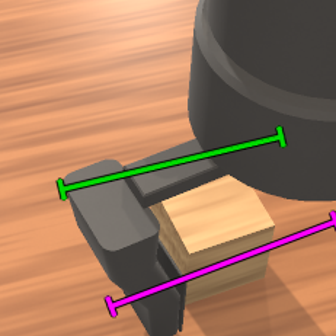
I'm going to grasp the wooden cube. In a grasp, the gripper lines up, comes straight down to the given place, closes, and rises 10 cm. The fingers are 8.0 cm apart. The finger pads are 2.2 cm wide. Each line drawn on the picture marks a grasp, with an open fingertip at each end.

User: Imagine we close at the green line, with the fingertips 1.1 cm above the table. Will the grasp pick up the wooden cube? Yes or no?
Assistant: No
